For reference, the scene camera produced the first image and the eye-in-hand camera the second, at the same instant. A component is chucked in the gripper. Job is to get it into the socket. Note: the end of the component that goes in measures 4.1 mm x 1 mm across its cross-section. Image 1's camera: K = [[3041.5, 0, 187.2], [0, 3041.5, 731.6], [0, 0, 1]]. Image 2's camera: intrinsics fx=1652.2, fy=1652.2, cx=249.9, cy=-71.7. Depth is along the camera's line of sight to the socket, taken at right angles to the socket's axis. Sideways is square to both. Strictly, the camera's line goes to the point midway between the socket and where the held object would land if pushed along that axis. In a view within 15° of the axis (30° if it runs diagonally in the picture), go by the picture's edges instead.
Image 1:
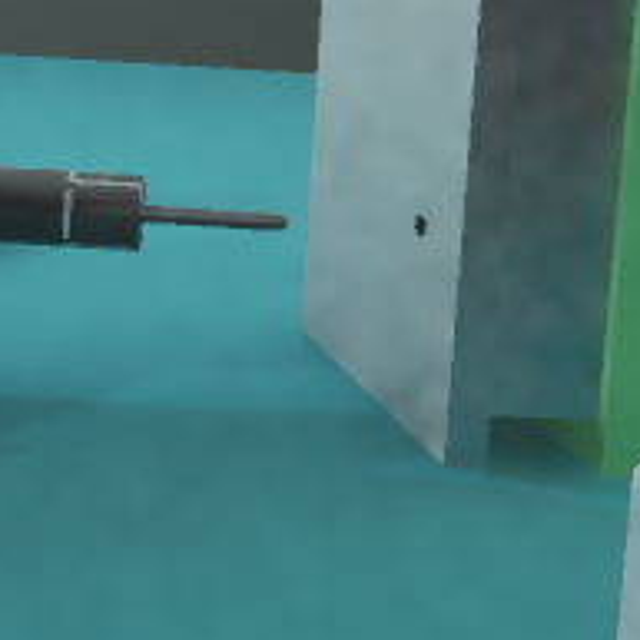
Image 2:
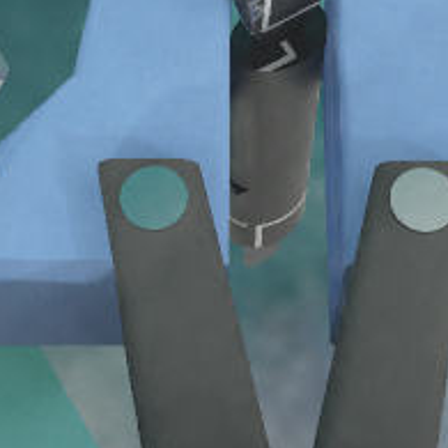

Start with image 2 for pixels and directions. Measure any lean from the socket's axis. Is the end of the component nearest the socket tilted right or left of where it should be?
left

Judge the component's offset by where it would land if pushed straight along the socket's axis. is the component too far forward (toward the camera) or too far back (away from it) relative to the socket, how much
too far back, 2.1 mm

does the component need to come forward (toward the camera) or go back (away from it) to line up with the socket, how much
forward, 2.1 mm

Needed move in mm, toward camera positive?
2.1 mm

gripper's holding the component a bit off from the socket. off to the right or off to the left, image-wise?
to the right

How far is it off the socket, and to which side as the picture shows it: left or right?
8.2 mm to the right

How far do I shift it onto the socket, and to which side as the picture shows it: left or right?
8.2 mm to the left
